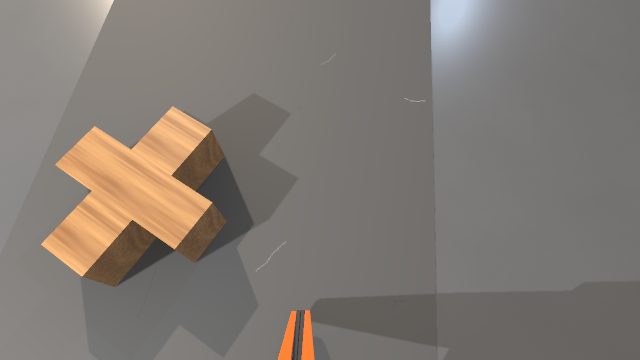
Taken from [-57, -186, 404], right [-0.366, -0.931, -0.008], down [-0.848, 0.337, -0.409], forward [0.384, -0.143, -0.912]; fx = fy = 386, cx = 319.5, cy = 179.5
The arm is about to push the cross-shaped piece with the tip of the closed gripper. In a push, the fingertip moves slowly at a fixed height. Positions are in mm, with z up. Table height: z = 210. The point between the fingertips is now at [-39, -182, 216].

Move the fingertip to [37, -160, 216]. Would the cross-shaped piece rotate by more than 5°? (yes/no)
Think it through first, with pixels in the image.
The push goes from [301, 316] to [211, 192].
In the image, it goes mostly up.
The center of mass is at [144, 194]. Projected to the push's height, it's at [151, 200].
The push's line passes right of the center of mass.
Pushing up, right of the center of mass, turns it counterclockwise.
Answer: yes
